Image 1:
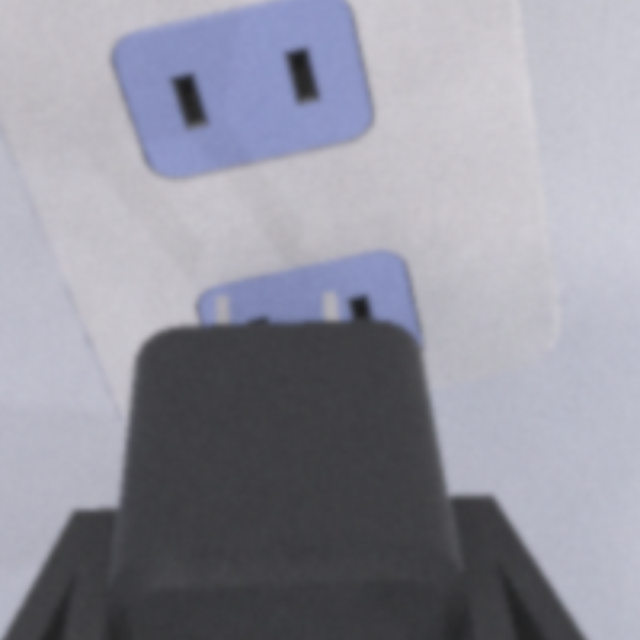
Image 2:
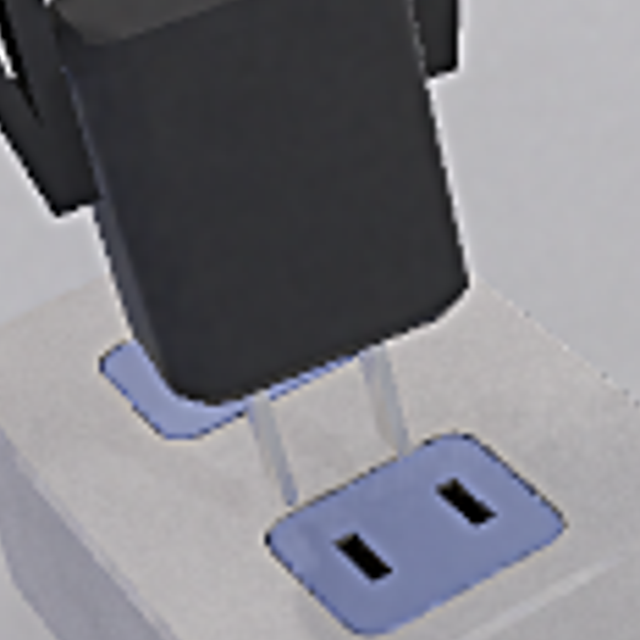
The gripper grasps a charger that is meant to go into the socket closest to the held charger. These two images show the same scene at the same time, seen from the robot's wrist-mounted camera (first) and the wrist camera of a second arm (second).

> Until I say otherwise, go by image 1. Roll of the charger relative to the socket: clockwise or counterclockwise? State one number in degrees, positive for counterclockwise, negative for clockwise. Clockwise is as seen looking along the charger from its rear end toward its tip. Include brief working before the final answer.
Across its tip, its midline runs from [217, 317] to [336, 313]
Matched to the socket, that would run from [218, 326] to [334, 303]
So it's rolled about 11° clockwise
=> -11
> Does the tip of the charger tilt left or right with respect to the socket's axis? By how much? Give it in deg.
Right, 3°
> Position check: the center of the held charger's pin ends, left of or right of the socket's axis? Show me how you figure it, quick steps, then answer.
Tip at [276, 315], socket at [312, 327]
Gap along the axis ≈ 4.6 mm
Pushed straight in, it lands at [273, 288]
Its miss has a component of 33.3 px left
Scale that way ≈ 8.09 px/mm
Offset = 33.3 / 8.09 = 4.1 mm
=> Left
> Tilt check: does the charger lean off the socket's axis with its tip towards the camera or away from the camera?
Away
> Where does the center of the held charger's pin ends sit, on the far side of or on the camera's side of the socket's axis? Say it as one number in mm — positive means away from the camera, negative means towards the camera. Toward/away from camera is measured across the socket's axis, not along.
-7.7
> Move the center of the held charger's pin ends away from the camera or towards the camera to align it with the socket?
Away
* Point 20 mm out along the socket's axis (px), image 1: [331, 453]
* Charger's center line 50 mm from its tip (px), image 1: [288, 635]
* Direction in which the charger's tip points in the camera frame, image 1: [-0.03, -0.44, 0.90]
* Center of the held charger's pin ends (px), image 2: [340, 469]
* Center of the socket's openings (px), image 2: [414, 529]
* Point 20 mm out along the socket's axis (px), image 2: [398, 377]
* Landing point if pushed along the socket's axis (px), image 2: [345, 502]
